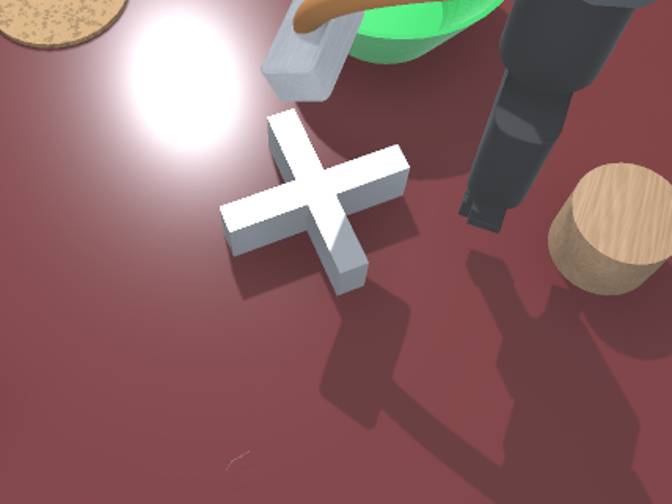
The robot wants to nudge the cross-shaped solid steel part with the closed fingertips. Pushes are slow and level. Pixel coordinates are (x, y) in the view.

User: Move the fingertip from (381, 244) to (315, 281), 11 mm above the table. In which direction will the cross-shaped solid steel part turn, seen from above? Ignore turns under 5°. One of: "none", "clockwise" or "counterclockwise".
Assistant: clockwise
